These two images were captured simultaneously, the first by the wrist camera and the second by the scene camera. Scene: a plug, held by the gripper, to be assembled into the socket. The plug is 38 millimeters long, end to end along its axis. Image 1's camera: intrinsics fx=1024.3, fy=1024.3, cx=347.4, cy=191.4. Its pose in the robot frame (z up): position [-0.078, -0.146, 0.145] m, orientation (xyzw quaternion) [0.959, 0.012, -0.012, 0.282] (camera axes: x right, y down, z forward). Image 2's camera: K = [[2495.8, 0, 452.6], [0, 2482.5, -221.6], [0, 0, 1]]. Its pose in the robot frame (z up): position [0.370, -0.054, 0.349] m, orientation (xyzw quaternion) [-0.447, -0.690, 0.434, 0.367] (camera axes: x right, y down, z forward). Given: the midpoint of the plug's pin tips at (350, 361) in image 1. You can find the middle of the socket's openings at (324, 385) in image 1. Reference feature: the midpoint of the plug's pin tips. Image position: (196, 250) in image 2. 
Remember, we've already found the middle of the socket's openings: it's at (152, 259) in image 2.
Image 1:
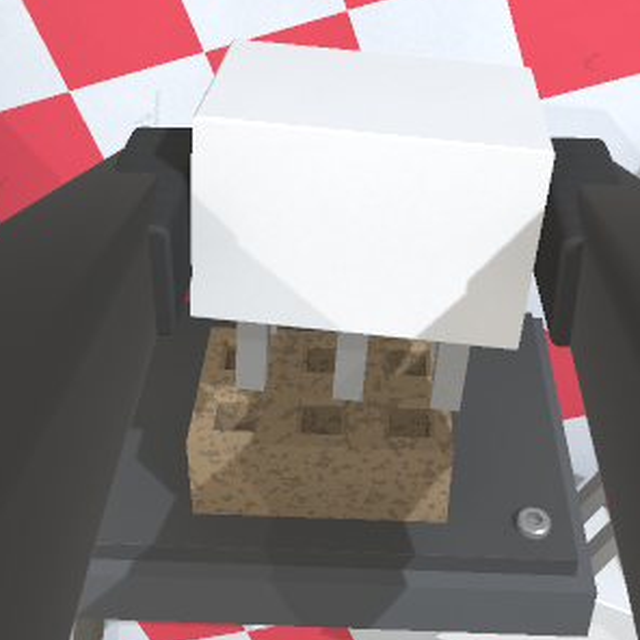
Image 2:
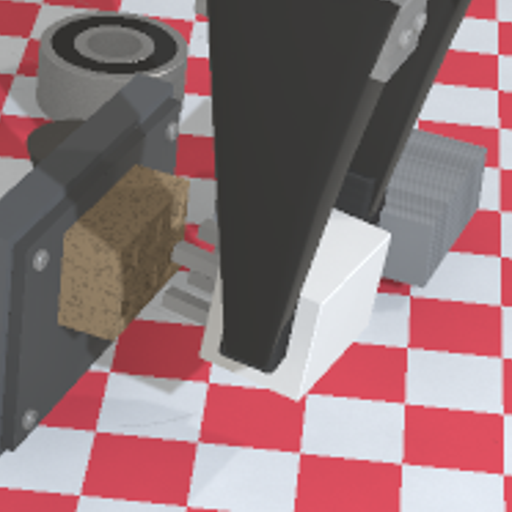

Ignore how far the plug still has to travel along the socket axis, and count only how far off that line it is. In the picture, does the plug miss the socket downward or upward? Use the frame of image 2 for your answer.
It misses upward in the picture.

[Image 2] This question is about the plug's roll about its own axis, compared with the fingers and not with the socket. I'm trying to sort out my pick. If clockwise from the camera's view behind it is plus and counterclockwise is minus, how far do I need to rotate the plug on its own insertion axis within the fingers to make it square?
-2°

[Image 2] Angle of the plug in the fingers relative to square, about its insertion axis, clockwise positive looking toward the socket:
+2°

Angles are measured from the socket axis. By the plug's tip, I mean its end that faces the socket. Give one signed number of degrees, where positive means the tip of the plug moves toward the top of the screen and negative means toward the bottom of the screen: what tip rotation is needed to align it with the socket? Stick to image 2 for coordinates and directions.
-6

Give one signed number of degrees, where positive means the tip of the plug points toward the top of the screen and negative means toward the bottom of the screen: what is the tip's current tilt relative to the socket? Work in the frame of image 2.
6

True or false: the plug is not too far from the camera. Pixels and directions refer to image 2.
True

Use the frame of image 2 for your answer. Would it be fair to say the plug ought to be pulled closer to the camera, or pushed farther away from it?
pushed

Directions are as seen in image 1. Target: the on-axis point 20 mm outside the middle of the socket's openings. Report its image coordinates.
(324, 273)

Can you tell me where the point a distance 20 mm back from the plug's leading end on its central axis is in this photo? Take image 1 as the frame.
(364, 226)

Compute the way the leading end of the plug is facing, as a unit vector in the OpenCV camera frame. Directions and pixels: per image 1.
[-0.08, 0.89, 0.46]

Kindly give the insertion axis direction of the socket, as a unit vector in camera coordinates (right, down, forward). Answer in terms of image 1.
[-0.02, 0.84, 0.54]

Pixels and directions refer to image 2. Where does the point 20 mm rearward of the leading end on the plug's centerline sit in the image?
(275, 284)

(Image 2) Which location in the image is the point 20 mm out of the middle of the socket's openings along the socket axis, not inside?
(232, 283)

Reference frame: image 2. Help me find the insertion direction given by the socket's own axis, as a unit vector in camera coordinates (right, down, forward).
[-0.94, -0.22, 0.27]

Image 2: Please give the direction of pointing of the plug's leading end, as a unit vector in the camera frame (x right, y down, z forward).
[-0.90, -0.33, 0.29]

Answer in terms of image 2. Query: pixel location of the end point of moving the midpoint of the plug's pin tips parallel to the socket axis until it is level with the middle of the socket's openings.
(148, 235)

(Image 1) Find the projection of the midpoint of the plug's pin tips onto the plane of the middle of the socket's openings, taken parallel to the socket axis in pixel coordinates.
(349, 428)

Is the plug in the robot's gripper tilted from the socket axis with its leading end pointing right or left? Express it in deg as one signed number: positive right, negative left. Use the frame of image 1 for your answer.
-4

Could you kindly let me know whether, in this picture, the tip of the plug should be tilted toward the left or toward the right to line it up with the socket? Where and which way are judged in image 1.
The tip should be tilted toward the right.
